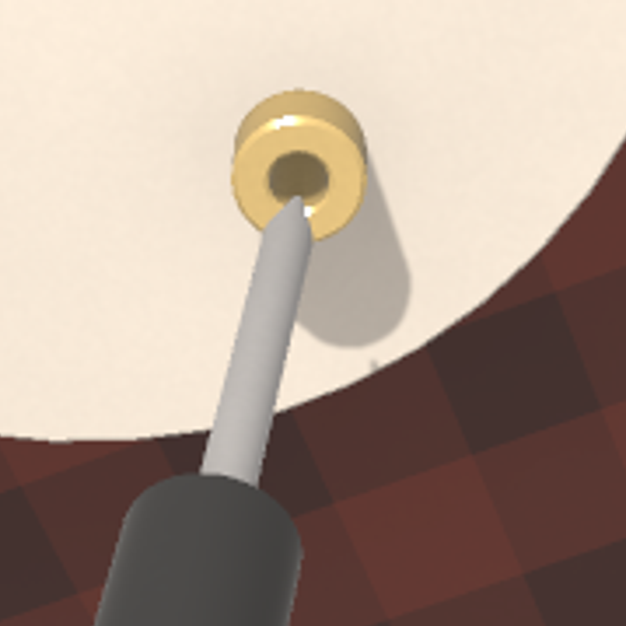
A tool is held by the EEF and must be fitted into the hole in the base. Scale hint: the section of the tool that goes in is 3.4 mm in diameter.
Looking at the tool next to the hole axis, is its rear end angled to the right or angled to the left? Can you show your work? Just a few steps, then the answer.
Tip at (298, 198)
30 mm back along its center line: (234, 456)
If it were straight, that would be at (288, 394)
The difference has a component of 52.4 px to the left
At about 16.81 px/mm, that's 52.4 / 16.81 = 3.1 mm
Its rear end leans asin(3.1 / 30) = 6° that way, so its tip points to the right
Final answer: Left
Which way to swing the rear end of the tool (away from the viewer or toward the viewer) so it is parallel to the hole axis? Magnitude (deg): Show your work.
If it were straight, the tool would be seen about 22° from end-on
It's seen about 32° from end-on
Its rear end leans 32 - 22 = 10° away from the viewer, so its tip points toward the viewer
Final answer: Toward, 10 deg
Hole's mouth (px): (298, 183)
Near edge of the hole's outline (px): (300, 154)
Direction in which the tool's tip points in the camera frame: [0.11, -0.64, 0.76]
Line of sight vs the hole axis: 22 deg
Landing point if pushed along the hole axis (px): (298, 183)
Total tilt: 11 deg
